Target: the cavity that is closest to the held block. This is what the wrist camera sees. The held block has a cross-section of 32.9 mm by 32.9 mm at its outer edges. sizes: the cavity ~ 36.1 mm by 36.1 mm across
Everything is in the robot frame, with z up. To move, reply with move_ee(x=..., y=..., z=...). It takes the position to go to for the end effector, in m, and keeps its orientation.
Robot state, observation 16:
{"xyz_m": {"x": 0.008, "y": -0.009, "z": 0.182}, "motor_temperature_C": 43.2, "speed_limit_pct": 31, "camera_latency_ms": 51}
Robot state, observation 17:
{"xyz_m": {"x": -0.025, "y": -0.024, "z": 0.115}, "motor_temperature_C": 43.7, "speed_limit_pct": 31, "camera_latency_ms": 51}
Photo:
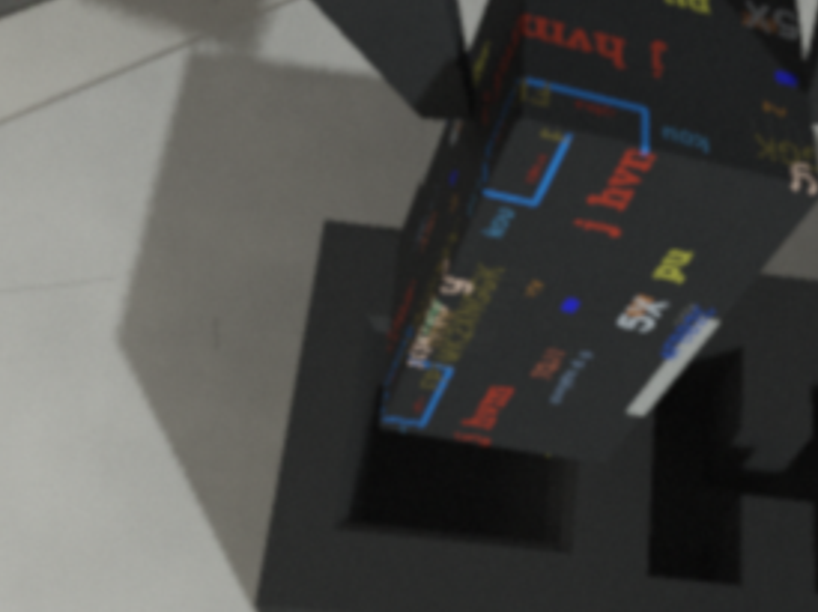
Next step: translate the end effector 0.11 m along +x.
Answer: move_ee(x=0.085, y=-0.024, z=0.115)
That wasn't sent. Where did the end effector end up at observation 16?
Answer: {"x": 0.008, "y": -0.009, "z": 0.182}
